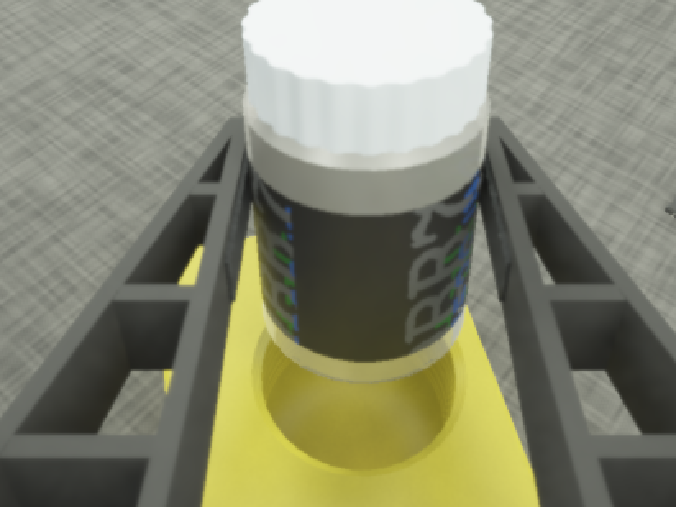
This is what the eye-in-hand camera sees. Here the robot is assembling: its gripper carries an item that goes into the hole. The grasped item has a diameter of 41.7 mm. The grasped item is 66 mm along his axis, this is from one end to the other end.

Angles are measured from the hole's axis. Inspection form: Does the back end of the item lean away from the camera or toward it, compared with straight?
The back end leans 9° away from the camera.
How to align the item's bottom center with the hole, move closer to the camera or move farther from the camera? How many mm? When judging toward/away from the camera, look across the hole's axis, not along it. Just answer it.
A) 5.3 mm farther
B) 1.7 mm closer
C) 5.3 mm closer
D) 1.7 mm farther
C
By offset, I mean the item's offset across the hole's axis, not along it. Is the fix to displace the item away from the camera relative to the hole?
No
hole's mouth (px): (359, 367)
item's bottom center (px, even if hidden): (363, 306)
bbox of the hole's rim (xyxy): [260, 285, 457, 465]
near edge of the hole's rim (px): (349, 465)
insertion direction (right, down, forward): [-0.05, 0.70, 0.71]
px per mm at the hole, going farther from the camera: 4.2
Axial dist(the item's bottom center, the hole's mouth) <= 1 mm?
no
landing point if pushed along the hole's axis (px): (359, 345)
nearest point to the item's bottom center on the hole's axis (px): (363, 328)
